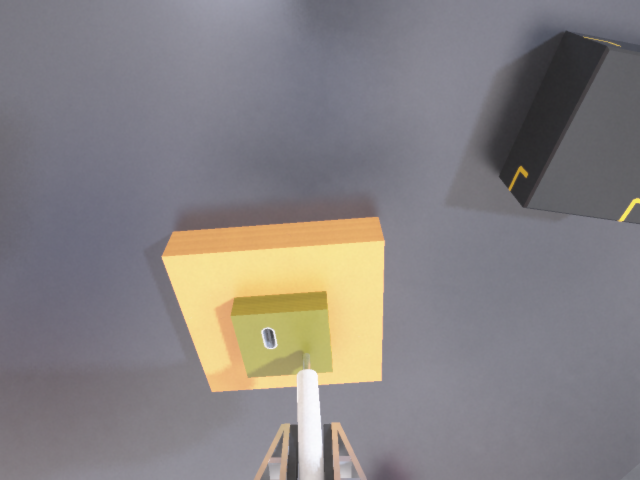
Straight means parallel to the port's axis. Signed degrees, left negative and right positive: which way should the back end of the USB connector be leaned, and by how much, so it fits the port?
-2.5°
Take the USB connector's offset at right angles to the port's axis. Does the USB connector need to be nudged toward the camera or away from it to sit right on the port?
Toward it
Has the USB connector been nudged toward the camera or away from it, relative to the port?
Away from it
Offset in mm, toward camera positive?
-8 mm
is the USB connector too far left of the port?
no
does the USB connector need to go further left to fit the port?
yes
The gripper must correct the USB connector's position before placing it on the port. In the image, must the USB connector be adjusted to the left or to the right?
To the left
